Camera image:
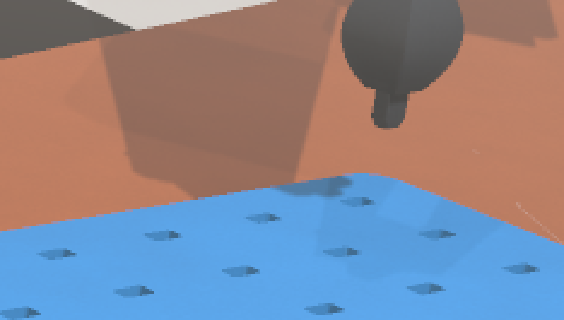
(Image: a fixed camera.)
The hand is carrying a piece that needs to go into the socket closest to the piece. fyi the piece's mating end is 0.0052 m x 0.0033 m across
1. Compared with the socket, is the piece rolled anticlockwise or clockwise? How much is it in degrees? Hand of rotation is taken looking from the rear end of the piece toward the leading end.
Unclear from this view: somewhere between 10 degrees clockwise and 24 degrees anticlockwise. I'd look again from closer, or from another side.

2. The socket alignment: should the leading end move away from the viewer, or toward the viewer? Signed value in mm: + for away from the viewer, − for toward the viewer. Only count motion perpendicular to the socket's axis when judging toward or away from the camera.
4

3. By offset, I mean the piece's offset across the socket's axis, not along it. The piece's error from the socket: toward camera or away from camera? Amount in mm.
Toward camera, 4 mm.

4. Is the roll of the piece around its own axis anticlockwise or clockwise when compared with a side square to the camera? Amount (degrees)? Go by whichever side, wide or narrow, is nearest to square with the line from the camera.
Hard to tell from this view: probably between 57 degrees clockwise and 23 degrees clockwise. A closer look or another angle would help.

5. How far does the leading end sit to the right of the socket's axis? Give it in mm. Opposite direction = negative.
3

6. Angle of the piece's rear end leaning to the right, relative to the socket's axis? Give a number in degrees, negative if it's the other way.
1

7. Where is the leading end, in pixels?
[386, 126]

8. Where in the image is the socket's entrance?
[357, 201]

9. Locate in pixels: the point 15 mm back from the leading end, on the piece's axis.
[402, 31]

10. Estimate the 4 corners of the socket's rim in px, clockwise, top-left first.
[337, 200], [361, 196], [377, 202], [352, 206]

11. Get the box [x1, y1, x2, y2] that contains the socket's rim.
[337, 196, 377, 206]

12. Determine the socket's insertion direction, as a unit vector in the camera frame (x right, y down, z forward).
[-0.08, 0.90, 0.43]

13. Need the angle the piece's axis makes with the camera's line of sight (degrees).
77 degrees

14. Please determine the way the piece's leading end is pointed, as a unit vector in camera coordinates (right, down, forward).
[-0.11, 0.91, 0.41]

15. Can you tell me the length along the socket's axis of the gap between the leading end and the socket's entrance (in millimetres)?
14 mm

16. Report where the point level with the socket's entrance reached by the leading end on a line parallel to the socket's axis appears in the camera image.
[374, 211]

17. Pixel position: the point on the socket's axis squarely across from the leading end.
[369, 117]
